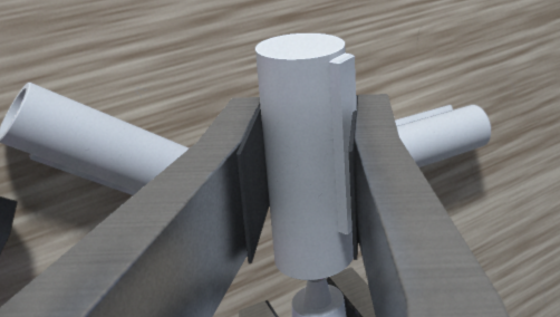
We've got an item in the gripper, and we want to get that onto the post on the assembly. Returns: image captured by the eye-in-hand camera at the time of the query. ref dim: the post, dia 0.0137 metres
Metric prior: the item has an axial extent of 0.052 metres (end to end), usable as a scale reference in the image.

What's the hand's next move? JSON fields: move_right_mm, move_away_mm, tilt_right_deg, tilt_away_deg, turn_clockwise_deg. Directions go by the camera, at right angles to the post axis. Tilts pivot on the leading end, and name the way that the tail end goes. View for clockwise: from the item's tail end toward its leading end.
{"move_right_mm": 0.0, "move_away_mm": 0.0, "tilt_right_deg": 0, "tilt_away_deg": 0, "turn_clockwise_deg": 0}

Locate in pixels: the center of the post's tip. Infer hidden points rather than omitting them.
(316, 277)

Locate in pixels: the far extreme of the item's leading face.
(313, 234)

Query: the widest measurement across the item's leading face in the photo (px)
80 px

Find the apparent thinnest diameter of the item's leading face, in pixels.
46 px

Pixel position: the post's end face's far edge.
(315, 271)

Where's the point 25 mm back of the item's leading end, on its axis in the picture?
(308, 160)

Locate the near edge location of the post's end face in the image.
(316, 282)

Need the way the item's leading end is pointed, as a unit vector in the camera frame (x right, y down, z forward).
[0.01, 0.94, 0.33]

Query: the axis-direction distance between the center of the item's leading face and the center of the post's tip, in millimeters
6 mm

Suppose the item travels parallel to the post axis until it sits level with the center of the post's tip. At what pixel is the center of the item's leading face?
(316, 277)

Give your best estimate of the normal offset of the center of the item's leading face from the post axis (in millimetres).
0 mm
